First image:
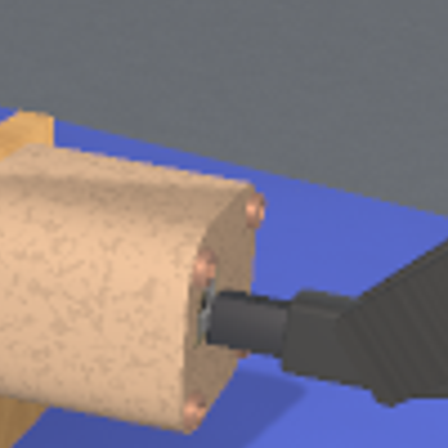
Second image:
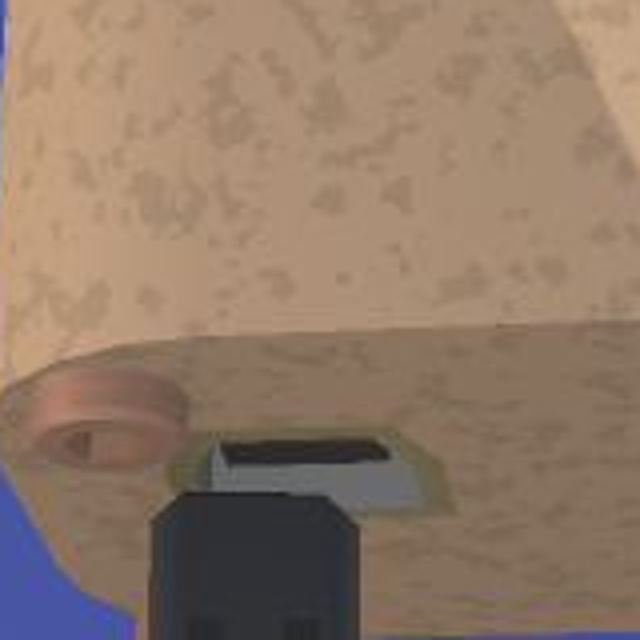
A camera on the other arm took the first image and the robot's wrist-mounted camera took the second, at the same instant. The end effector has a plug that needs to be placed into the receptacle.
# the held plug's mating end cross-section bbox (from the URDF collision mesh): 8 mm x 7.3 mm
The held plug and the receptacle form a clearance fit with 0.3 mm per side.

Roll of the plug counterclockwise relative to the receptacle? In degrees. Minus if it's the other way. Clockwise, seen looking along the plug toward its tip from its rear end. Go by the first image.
-8
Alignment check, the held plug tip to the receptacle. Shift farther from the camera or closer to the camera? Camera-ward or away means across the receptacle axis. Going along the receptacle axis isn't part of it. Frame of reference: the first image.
Farther
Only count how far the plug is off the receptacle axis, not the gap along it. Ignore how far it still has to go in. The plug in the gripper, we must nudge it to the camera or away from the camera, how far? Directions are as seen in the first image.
Away from the camera, 1.8 mm.
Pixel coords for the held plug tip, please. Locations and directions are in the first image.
(215, 314)
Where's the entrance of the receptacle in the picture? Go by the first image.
(207, 307)
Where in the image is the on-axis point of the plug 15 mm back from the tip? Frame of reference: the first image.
(309, 333)
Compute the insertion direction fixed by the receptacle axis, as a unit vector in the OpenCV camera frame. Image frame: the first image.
[-0.98, -0.20, 0.09]
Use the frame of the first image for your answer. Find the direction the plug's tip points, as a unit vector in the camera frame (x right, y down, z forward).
[-0.98, -0.20, 0.09]
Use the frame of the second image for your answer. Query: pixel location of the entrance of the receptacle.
(305, 474)
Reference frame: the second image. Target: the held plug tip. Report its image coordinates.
(254, 522)
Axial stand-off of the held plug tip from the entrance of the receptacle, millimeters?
1.8 mm
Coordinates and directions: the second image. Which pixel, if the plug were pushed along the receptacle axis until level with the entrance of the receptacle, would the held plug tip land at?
(254, 477)
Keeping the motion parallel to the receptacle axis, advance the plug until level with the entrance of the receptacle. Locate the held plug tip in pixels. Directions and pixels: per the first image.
(203, 312)
